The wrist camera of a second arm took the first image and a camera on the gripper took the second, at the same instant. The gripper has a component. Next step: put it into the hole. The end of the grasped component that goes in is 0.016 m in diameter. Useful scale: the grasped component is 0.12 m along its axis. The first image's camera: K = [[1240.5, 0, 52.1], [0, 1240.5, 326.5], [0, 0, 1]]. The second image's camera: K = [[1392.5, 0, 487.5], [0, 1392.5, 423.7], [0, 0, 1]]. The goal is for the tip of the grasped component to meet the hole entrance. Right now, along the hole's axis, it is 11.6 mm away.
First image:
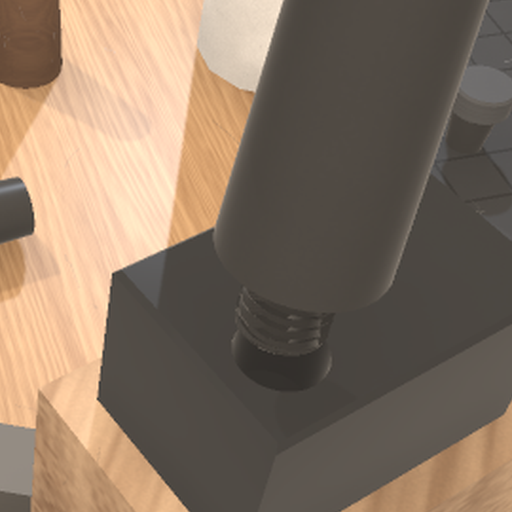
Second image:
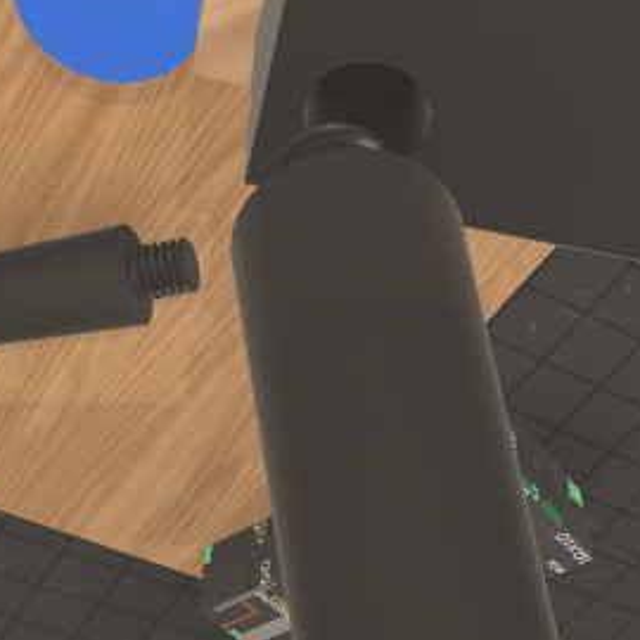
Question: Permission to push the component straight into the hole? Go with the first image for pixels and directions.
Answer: No. Swing the component's back end 7° toward the viewer, pivoting on its tip. Shift the component 2 mm to the right and 4 mm away from the viewer. Then guide it straight in.
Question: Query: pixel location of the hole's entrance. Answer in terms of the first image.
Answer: (281, 352)
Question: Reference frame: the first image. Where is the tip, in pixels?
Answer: (279, 324)
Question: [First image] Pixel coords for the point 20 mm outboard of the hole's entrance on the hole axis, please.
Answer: (304, 274)
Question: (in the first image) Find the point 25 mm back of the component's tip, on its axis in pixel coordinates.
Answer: (318, 206)
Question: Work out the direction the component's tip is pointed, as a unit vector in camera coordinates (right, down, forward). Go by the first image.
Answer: [-0.10, 0.72, 0.69]
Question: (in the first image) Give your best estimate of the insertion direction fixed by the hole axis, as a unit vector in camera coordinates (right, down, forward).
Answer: [-0.04, 0.65, 0.76]
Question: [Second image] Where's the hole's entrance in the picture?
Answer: (367, 117)
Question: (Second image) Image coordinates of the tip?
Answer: (333, 170)
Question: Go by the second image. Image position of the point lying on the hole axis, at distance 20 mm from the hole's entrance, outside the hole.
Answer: (369, 207)
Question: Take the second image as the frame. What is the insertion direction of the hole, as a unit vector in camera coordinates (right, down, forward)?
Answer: [-0.08, -0.72, 0.69]
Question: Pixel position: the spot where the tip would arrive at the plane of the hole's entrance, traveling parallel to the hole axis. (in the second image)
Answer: (333, 120)
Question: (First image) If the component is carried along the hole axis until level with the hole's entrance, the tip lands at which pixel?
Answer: (267, 367)
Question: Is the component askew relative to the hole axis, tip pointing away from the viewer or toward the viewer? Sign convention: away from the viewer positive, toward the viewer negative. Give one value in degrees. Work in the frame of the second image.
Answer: 1
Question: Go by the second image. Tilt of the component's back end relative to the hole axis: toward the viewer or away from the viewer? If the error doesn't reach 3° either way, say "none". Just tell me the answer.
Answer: none
